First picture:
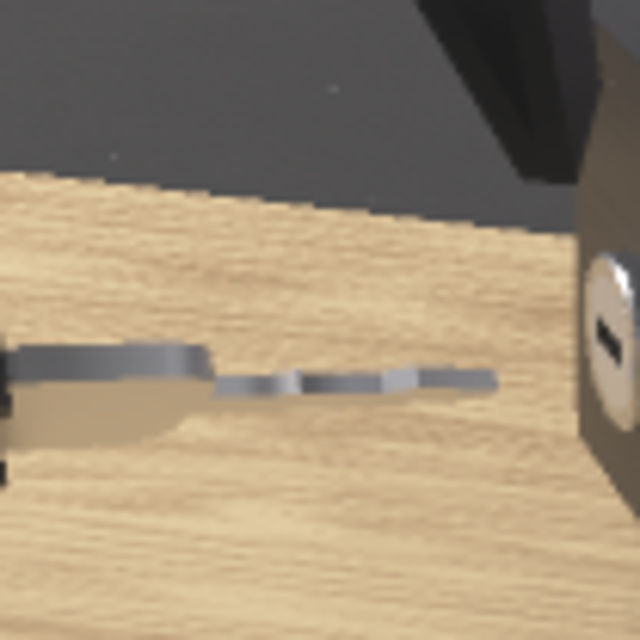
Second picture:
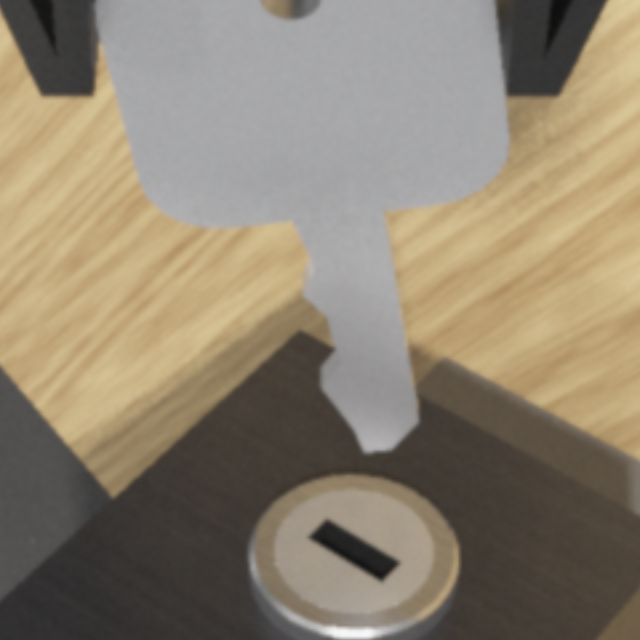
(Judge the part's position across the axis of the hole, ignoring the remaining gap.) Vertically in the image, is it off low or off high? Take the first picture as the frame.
Low
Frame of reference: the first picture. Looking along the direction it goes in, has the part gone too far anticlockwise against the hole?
Yes
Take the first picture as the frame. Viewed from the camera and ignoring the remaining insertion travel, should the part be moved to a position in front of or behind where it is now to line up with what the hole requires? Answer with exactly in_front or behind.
in_front
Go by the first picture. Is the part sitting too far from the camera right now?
Yes
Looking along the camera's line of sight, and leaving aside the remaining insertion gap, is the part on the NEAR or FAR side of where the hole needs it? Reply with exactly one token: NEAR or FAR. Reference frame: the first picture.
FAR
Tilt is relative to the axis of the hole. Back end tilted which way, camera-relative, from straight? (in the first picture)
Toward the camera.
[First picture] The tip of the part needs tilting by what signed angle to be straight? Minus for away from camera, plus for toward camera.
+8°
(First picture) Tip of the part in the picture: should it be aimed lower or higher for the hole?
higher
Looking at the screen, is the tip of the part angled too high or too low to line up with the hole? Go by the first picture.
Too low
